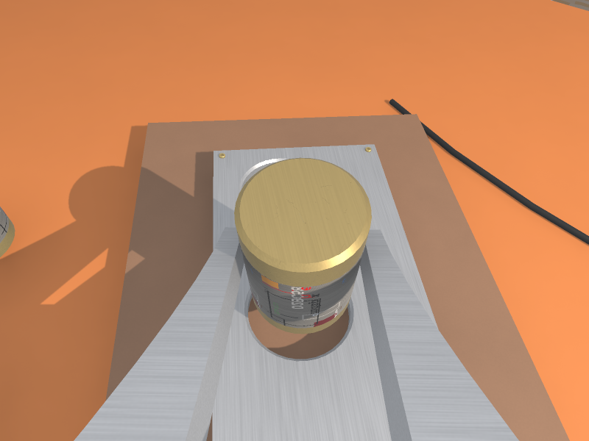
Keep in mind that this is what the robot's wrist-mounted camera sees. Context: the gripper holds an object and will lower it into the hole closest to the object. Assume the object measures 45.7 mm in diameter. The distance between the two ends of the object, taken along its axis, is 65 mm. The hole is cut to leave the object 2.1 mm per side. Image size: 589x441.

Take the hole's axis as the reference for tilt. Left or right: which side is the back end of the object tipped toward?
Left
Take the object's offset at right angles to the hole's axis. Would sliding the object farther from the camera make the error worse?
Yes
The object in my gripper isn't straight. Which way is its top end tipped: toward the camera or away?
Toward the camera.
